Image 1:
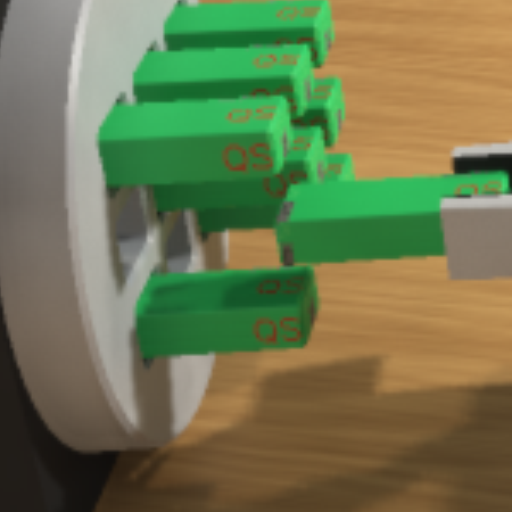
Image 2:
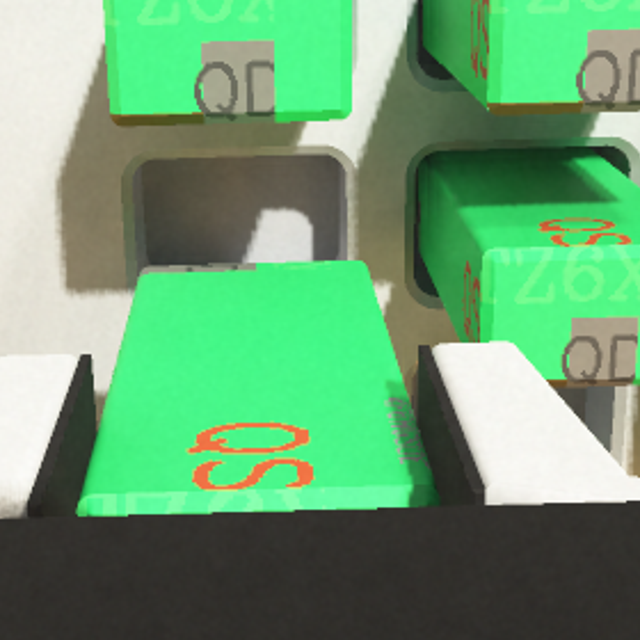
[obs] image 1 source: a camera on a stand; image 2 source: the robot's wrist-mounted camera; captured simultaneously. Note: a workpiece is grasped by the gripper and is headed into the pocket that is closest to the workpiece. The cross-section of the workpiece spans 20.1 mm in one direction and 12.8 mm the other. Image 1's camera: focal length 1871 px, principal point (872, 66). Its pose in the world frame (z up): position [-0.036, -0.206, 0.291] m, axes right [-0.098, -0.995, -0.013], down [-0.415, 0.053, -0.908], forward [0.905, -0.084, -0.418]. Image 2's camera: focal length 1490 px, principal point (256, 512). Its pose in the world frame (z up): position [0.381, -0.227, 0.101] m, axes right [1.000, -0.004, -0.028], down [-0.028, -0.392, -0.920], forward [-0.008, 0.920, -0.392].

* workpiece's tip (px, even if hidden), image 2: (255, 330)
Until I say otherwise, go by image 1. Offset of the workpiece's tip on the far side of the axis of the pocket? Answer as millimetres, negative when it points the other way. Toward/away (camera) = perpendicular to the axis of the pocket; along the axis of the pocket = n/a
1.8
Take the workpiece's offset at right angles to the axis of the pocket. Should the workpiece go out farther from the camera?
No
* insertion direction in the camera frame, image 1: [-1.00, 0.05, -0.08]
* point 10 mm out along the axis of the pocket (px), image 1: (177, 229)
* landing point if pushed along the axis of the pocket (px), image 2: (254, 242)
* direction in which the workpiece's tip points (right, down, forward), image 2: [-0.01, -0.39, 0.92]
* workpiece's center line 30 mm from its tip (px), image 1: (407, 217)
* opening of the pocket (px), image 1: (135, 232)
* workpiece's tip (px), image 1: (283, 224)
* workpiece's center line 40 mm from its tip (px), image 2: (259, 501)
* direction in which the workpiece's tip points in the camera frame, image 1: [-0.99, 0.06, -0.09]
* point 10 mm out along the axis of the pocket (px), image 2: (240, 253)
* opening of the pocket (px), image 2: (240, 233)
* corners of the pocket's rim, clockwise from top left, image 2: (129, 161), (347, 155), (347, 301), (138, 307)
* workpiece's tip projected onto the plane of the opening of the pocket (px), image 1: (137, 233)
